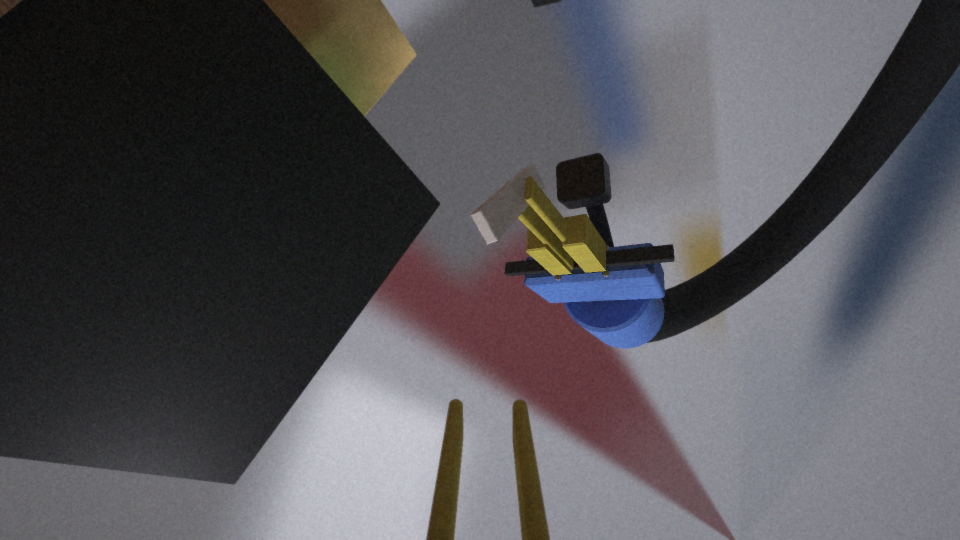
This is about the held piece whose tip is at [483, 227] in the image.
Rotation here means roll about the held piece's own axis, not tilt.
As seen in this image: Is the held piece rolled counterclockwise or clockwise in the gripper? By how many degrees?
Counterclockwise, 12 degrees
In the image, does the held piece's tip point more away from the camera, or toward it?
Toward
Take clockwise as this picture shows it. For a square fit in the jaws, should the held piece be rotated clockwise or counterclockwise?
Clockwise
